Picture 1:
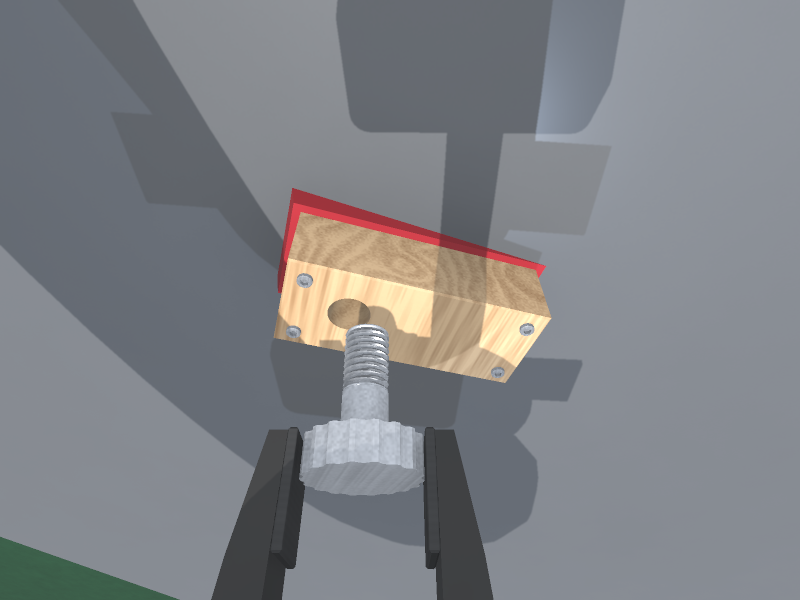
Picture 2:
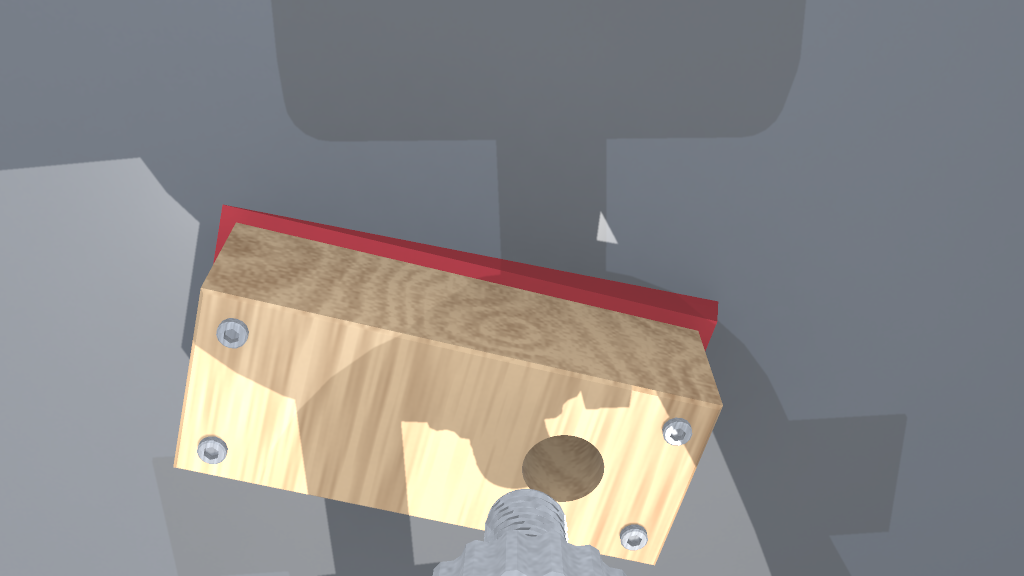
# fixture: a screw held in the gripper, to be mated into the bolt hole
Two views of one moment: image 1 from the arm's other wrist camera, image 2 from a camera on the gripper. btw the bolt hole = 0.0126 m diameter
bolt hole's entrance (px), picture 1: (349, 314)
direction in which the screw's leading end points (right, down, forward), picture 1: [-0.01, -0.82, 0.57]
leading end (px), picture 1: (367, 334)
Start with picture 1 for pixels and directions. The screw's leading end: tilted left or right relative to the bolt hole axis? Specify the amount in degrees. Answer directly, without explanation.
2.0° left
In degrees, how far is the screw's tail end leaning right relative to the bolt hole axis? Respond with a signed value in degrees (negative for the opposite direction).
2.0
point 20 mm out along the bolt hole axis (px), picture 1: (343, 367)
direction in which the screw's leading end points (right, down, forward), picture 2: [0.01, -0.25, 0.97]
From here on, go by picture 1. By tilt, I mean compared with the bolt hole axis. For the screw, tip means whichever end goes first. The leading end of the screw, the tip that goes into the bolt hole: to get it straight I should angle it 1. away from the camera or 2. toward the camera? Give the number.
1
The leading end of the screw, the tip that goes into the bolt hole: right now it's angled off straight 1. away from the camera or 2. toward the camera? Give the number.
2
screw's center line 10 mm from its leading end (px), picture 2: (526, 558)
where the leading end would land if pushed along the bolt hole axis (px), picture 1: (369, 309)
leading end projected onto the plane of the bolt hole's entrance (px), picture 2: (524, 481)
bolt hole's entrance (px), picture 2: (563, 469)
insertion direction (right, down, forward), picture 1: [0.00, -0.67, 0.74]
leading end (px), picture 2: (525, 524)
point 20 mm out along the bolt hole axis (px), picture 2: (570, 558)
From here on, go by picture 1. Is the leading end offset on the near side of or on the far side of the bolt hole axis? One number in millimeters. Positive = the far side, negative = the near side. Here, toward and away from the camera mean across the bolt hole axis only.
-2.9
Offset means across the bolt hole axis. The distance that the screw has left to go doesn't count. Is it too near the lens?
Yes
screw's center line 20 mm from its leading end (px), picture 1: (365, 403)
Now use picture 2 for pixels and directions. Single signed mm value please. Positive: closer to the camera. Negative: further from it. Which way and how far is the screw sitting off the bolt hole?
-2.0
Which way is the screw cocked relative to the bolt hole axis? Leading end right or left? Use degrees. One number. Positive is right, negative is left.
0.1
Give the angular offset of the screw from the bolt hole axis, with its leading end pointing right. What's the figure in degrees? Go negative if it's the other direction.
0.1
